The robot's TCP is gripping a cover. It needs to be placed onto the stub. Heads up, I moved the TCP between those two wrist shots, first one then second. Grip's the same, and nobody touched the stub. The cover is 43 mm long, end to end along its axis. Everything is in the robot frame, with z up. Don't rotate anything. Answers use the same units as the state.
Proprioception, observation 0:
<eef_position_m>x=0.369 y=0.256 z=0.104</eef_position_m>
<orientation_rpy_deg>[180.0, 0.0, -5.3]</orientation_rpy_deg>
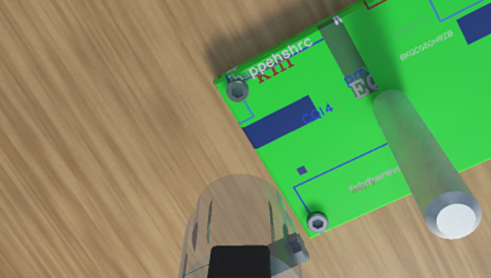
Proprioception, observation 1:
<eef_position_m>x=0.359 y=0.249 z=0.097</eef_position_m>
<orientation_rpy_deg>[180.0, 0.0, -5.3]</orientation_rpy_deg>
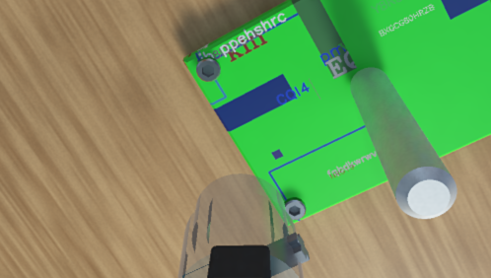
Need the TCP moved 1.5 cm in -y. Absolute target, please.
x=0.359 y=0.234 z=0.097
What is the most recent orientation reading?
[180.0, 0.0, -5.3]
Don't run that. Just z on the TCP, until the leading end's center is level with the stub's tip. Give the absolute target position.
x=0.359 y=0.249 z=0.096
